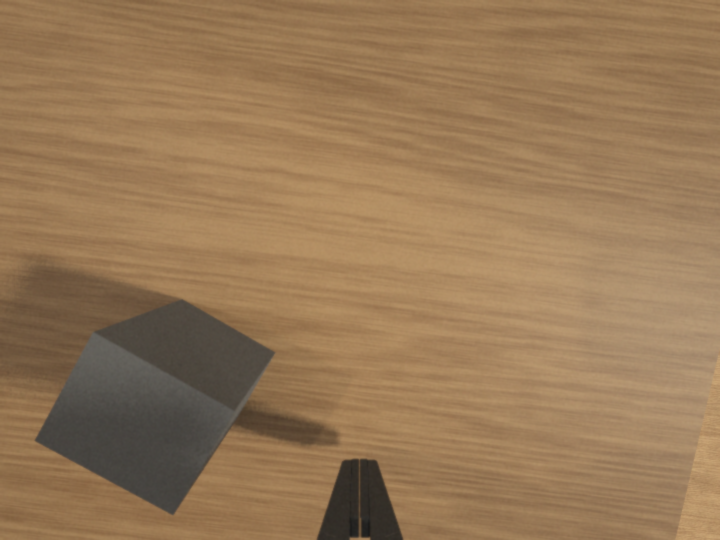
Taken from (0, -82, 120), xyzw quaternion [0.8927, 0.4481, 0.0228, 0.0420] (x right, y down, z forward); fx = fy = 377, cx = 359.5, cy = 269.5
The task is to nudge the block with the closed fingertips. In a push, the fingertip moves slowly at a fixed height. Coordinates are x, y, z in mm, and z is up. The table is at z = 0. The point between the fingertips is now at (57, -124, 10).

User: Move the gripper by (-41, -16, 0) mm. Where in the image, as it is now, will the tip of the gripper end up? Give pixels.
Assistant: (237, 394)

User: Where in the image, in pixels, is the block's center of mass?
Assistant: (178, 388)

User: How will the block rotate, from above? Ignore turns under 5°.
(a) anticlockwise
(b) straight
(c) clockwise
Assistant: b
